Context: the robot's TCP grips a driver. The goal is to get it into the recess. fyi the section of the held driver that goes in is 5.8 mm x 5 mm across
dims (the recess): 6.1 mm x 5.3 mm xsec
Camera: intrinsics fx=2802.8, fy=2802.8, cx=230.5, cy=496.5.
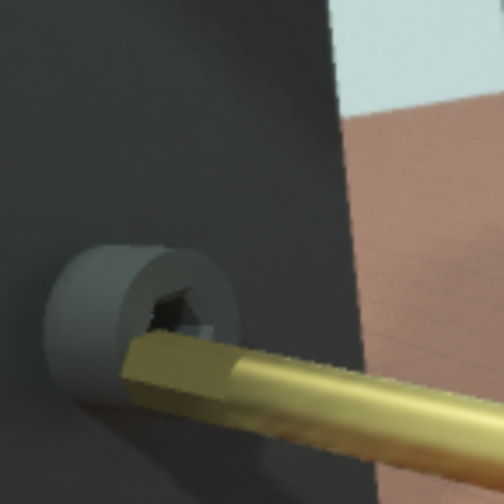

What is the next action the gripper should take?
Swing the driver's tail end 6 degrees up in the image and 7 degrees closer to the camera, pivoting on its tip. Move the driver 2.5 mm up in the image and 4.1 mm farther from the camera. Then guide it straight in.
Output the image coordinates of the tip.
x=142, y=366
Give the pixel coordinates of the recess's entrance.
x=179, y=335
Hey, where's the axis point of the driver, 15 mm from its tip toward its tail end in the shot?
x=306, y=403
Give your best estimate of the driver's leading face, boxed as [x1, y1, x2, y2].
[118, 329, 166, 402]
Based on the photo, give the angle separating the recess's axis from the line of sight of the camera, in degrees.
45
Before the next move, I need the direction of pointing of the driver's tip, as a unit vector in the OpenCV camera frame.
[-0.78, -0.20, 0.59]
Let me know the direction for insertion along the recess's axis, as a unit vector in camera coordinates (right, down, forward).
[-0.71, -0.10, 0.69]
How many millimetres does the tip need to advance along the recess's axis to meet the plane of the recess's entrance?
0.6 mm
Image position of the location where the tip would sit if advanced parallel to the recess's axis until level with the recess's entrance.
x=137, y=365
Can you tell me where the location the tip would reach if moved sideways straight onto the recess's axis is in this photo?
x=184, y=335
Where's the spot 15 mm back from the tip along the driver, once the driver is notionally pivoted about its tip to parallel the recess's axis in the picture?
x=292, y=380
